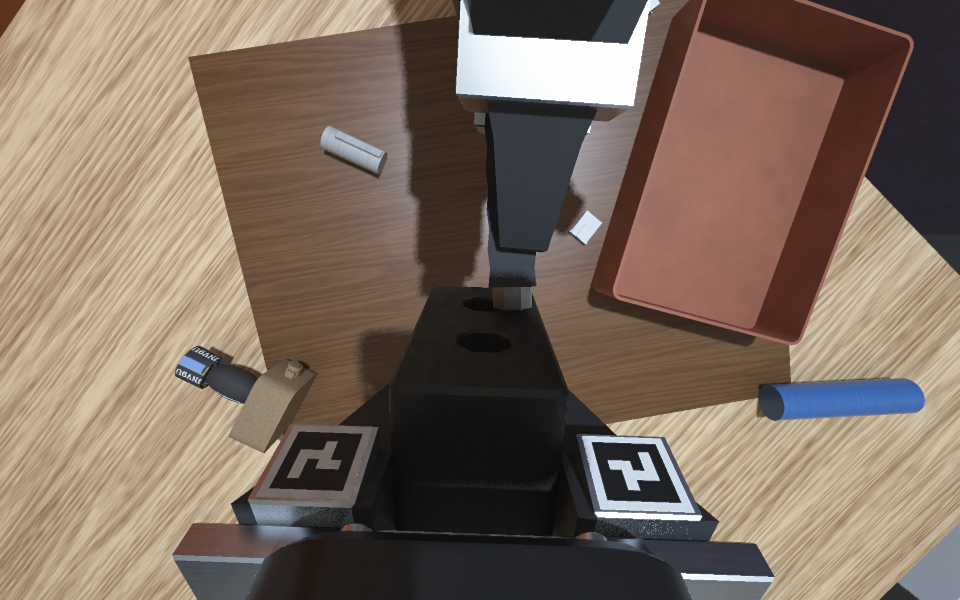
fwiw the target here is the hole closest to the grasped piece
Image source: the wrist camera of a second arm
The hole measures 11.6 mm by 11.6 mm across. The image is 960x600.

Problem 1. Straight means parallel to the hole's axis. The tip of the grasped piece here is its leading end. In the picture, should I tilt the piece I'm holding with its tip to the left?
Yes

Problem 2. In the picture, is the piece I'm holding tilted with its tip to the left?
No

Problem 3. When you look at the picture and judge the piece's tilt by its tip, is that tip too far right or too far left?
The tip is too far right.

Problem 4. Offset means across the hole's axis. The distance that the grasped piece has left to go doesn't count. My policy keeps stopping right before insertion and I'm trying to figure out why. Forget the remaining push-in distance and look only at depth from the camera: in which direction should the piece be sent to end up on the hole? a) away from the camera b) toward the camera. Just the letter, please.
a

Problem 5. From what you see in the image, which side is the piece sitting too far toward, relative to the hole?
The right

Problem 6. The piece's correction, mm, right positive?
-7.6 mm

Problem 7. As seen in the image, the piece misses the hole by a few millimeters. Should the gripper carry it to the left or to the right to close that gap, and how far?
To the left, 7.6 mm

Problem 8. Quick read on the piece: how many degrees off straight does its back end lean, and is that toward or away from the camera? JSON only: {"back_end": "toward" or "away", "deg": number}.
{"back_end": "away", "deg": 6}
